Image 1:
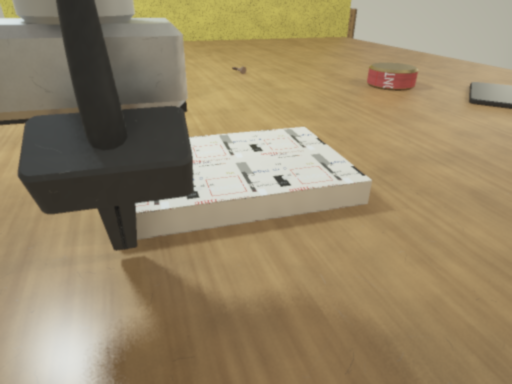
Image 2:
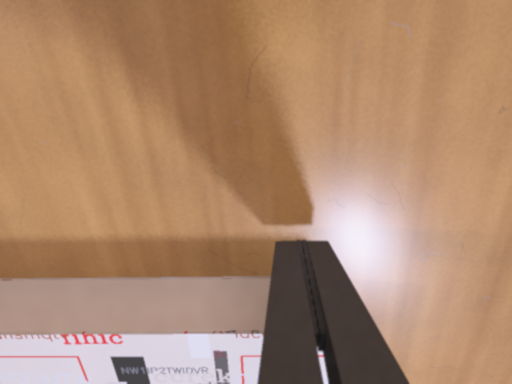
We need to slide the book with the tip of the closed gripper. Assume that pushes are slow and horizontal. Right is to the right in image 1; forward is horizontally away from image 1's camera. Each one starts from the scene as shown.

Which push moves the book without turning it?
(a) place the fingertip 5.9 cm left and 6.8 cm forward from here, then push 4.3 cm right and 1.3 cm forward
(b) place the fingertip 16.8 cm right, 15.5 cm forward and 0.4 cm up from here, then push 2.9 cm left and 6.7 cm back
(a)
